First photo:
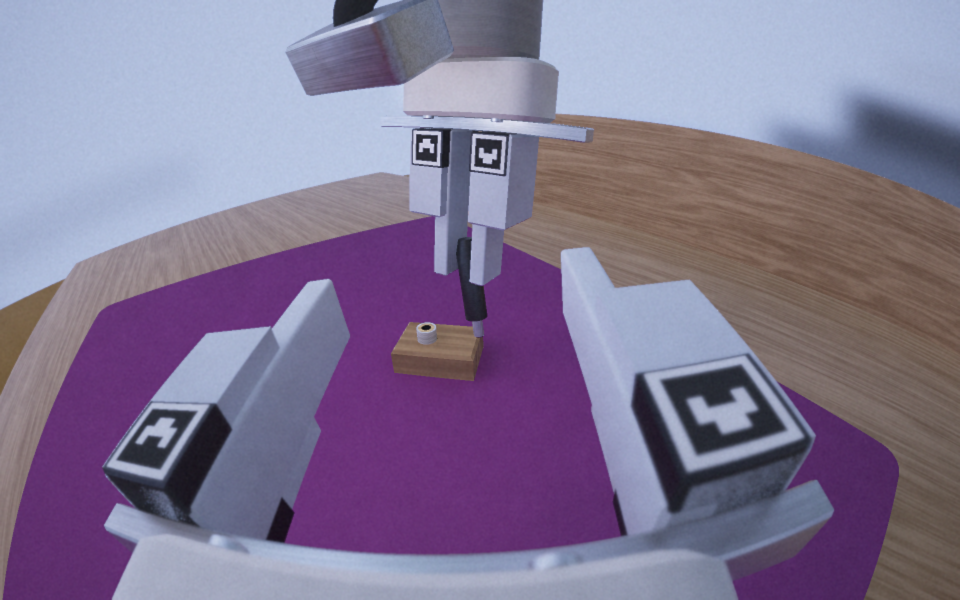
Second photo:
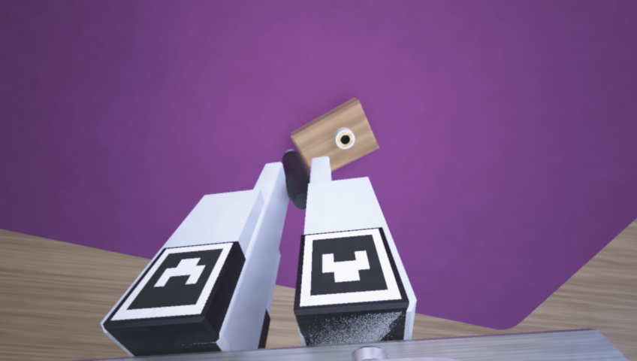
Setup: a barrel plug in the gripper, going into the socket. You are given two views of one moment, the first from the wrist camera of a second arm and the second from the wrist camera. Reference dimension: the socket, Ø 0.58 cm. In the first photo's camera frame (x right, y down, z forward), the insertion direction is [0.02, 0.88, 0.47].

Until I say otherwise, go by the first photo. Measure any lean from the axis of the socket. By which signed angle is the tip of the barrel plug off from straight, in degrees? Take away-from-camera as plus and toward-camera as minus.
-8.6°
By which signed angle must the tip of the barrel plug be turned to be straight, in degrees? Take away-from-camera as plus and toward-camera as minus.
+8.6°
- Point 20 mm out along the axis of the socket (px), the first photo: (423, 296)
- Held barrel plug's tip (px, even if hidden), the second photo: (290, 153)
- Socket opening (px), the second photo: (345, 139)
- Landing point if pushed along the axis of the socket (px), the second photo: (290, 151)
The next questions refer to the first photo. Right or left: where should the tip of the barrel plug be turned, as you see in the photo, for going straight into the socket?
left
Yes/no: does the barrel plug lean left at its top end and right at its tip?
yes
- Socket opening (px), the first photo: (426, 327)
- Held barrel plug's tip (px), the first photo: (479, 336)
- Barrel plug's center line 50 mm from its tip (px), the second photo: (303, 198)
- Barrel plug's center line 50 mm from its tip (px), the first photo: (466, 243)
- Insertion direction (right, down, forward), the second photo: [-0.04, -0.43, 0.90]
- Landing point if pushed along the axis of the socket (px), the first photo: (479, 341)
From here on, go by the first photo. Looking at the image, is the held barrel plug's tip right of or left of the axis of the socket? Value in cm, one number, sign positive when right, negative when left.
2.86
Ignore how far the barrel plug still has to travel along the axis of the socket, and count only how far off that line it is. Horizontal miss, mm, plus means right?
28.6 mm
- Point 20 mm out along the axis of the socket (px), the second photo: (351, 150)
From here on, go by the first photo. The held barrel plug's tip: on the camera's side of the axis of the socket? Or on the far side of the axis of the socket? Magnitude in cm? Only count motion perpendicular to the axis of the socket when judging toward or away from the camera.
Camera's side, 1.70 cm
